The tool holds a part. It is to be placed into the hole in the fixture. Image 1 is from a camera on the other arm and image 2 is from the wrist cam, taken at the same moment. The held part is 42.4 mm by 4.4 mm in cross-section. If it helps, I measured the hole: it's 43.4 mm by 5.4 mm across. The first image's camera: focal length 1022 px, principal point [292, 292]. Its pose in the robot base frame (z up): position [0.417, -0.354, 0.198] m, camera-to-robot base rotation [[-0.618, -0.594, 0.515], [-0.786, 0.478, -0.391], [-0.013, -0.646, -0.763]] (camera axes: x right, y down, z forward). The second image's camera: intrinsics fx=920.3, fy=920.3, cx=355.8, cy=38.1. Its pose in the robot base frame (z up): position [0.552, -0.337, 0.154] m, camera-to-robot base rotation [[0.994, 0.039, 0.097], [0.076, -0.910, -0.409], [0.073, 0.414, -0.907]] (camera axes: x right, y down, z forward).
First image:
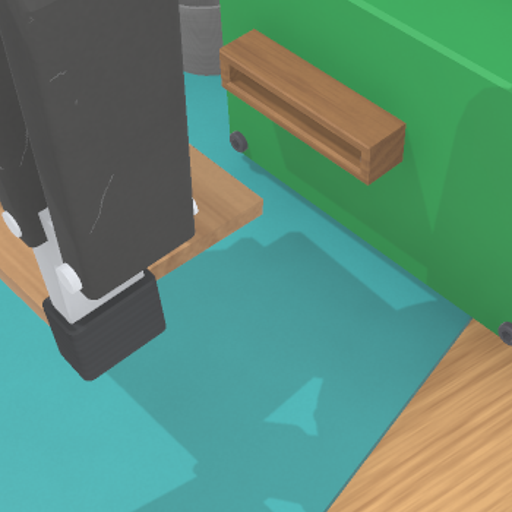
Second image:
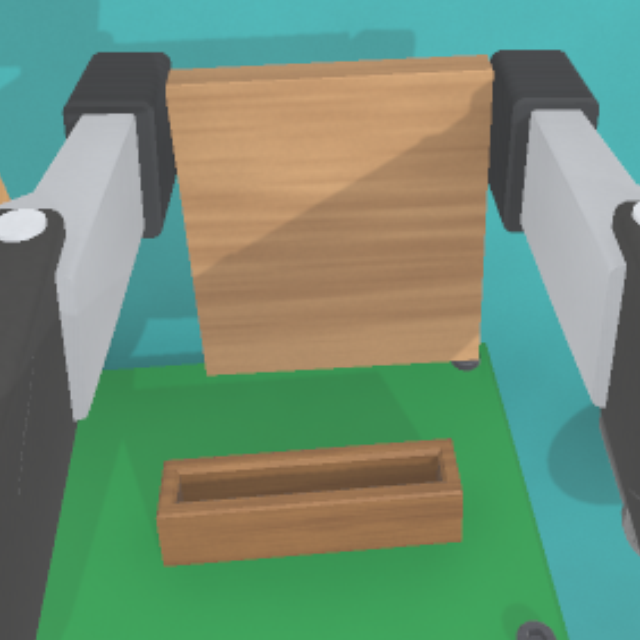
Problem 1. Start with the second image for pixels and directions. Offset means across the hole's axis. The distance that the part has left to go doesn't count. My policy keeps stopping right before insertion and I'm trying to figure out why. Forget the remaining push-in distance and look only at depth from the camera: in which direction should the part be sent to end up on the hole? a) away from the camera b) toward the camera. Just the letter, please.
b
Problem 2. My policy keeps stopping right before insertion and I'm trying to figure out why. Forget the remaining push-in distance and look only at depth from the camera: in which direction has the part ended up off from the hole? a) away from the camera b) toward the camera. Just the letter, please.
a
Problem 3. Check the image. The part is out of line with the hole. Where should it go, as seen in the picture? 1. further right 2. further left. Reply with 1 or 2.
2
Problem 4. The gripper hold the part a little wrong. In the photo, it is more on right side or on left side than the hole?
Right side
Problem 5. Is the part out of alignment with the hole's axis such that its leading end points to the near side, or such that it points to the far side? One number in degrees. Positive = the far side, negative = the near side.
4
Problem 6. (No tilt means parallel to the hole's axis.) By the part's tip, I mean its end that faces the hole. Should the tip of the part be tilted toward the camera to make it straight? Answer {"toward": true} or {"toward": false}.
{"toward": true}
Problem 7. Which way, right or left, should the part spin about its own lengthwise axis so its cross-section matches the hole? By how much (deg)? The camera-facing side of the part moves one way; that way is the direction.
right, 1°
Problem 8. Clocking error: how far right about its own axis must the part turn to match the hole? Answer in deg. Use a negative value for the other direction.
1
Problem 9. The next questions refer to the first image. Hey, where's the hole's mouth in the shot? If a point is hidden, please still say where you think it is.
[290, 115]
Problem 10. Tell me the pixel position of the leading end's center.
[198, 157]
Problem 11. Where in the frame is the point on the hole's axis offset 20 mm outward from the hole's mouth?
[224, 157]
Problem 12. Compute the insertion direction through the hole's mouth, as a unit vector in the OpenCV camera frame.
[0.72, -0.54, 0.44]
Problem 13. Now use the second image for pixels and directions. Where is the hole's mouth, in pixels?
[309, 475]
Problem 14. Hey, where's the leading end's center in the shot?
[342, 357]
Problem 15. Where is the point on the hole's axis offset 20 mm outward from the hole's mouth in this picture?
[304, 384]
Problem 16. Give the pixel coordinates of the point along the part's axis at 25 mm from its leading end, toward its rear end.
[337, 234]
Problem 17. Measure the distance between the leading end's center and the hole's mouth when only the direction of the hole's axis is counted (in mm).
22.4 mm
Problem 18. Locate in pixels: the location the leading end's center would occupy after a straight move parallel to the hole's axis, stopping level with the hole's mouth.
[346, 459]
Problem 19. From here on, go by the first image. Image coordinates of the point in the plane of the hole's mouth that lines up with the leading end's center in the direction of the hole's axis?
[271, 111]
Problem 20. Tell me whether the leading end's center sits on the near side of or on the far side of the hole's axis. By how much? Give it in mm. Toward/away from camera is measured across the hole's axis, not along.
far side, 6.1 mm
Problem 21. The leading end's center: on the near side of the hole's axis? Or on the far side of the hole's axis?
far side
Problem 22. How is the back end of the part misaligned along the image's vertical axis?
Tilted up
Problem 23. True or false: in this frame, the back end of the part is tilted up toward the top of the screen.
True
